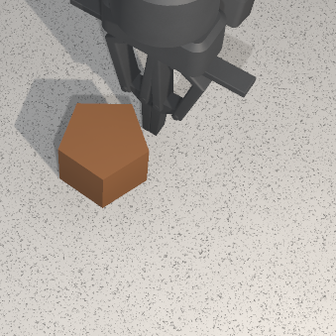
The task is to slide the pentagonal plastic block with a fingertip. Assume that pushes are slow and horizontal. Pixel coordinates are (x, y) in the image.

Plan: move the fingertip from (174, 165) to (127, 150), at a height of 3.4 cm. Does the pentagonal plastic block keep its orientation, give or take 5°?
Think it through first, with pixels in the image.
In the image, it goes mostly left.
The center of mass is at (103, 152). Projected to the push's height, it's at (103, 143).
The push's line passes through the center of mass.
Pushing left, through the center of mass, slides it with almost no turn.
Answer: Yes.
